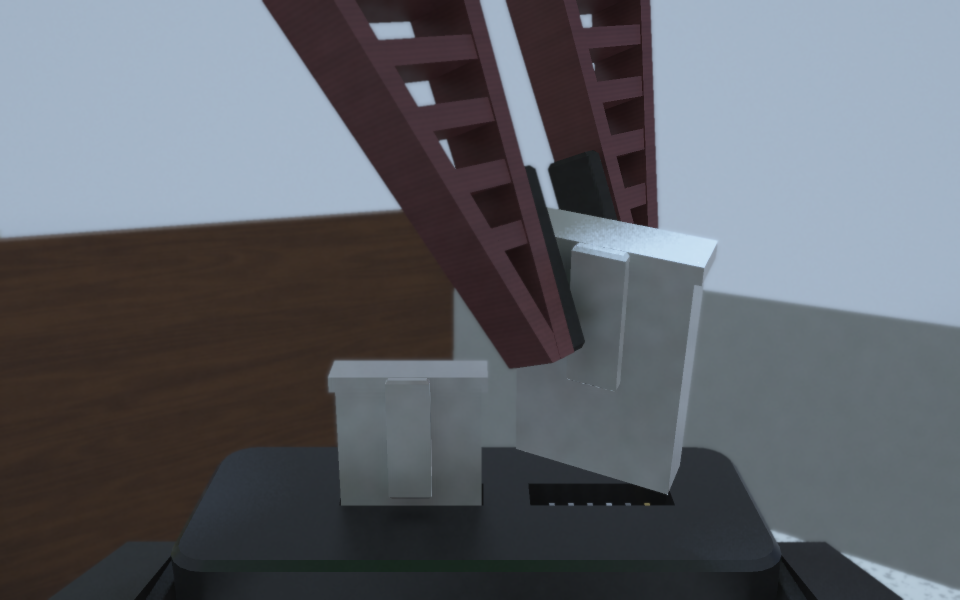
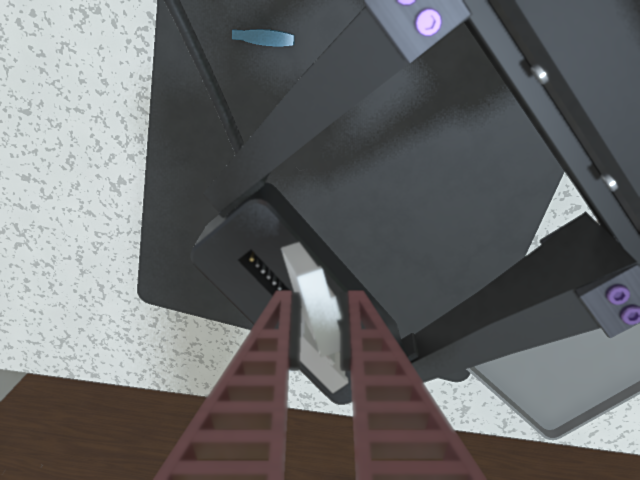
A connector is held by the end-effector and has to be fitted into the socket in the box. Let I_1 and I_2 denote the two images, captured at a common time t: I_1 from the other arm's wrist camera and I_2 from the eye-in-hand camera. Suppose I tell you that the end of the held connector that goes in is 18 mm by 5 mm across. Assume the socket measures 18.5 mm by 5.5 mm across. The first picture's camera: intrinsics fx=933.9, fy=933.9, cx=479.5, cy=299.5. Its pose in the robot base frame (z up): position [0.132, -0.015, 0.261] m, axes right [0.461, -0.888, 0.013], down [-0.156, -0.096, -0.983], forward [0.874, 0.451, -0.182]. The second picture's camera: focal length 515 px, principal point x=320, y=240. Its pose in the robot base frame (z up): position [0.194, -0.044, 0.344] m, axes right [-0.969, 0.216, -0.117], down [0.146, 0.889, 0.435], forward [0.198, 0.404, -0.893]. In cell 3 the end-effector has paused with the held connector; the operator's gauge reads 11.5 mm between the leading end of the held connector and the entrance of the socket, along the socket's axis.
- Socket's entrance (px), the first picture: x=600, y=494
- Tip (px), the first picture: x=596, y=458
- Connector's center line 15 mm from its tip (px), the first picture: x=603, y=353
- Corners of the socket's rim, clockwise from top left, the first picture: x=528, y=483, x=667, y=483, x=675, y=505, x=530, y=505
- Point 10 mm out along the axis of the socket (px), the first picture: x=603, y=425
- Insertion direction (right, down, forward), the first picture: [0.00, 0.95, 0.32]
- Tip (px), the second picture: x=299, y=275
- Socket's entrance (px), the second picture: x=265, y=276
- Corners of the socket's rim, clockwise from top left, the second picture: x=237, y=260, x=251, y=248, x=292, y=292, x=279, y=303
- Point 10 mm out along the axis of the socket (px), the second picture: x=261, y=292
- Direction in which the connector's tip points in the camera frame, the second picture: [-0.20, -0.22, 0.95]
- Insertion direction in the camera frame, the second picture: [0.00, -0.36, 0.93]
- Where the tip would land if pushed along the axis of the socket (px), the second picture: x=300, y=258
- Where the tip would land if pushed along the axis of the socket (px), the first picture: x=592, y=545

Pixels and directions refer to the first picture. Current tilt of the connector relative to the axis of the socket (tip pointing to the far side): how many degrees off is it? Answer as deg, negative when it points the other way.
15

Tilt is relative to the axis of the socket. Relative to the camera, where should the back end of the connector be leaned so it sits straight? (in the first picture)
Away from the camera

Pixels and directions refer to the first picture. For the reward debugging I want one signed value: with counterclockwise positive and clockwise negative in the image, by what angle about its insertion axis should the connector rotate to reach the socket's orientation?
25°

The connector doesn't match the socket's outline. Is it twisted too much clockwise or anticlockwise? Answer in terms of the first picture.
clockwise

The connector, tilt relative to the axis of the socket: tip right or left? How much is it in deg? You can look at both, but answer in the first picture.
1° left

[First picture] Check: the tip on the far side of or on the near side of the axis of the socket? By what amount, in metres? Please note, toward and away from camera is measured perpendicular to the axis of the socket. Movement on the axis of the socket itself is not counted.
0.0120 m to the near side

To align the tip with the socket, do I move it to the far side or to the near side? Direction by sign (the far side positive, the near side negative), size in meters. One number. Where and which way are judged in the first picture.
0.0120

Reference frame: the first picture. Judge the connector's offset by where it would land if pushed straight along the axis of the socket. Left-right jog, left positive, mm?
-0.6 mm

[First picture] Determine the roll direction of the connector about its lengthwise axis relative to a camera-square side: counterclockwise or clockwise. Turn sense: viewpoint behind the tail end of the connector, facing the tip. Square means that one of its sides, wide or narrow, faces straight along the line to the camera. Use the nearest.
Clockwise

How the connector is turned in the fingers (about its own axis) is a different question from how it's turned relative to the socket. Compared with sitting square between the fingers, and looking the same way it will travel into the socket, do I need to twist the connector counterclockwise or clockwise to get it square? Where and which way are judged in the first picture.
clockwise

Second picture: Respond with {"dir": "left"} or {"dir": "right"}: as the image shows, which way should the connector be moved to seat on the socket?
{"dir": "left"}

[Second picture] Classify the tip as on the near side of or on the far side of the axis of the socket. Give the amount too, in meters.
0.0075 m to the near side

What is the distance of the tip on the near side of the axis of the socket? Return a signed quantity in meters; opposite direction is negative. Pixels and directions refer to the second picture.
0.0075
